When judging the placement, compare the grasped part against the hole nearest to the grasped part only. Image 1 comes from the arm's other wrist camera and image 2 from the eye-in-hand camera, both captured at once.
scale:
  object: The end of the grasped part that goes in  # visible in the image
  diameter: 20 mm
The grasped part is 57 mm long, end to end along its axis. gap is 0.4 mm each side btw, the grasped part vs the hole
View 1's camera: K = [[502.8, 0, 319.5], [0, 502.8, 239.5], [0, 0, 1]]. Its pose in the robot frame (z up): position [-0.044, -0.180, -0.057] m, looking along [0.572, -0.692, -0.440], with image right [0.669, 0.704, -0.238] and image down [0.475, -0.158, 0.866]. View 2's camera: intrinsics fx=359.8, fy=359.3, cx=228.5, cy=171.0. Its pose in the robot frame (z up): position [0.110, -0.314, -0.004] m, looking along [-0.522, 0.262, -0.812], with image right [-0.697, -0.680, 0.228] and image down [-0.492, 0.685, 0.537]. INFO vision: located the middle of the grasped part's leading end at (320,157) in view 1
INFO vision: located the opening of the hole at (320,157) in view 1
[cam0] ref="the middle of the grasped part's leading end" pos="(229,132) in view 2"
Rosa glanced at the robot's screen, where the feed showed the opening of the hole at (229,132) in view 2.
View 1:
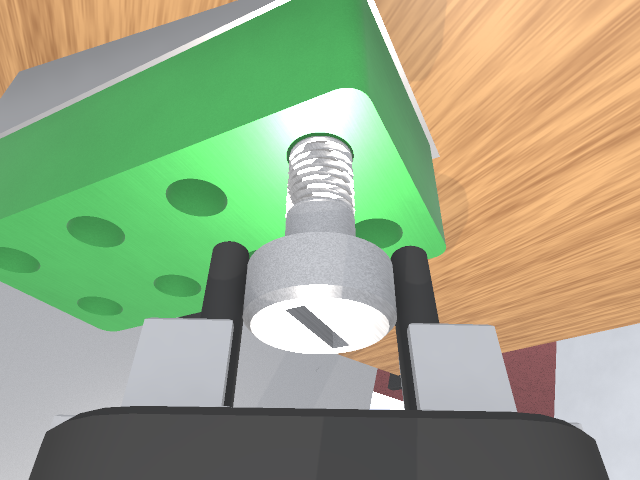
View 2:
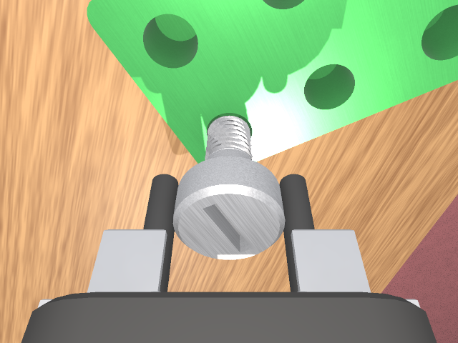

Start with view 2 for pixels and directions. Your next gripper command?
It's lined up and straight, so guide it straight in.
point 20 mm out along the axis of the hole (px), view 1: (319,208)
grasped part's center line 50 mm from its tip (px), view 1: (319,303)
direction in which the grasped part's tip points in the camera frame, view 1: [0.01, -0.83, 0.56]
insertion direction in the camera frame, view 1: [0.01, -0.83, 0.56]
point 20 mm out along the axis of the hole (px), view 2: (229,160)
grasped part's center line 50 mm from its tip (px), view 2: (229,214)
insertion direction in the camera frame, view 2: [0.00, -0.65, 0.76]
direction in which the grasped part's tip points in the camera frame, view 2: [0.00, -0.65, 0.76]
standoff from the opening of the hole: 0.1 mm
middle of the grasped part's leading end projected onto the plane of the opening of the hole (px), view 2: (229,132)
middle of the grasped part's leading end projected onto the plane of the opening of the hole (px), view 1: (320,156)
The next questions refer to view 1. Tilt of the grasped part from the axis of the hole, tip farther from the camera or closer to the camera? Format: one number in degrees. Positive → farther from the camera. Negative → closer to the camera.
0
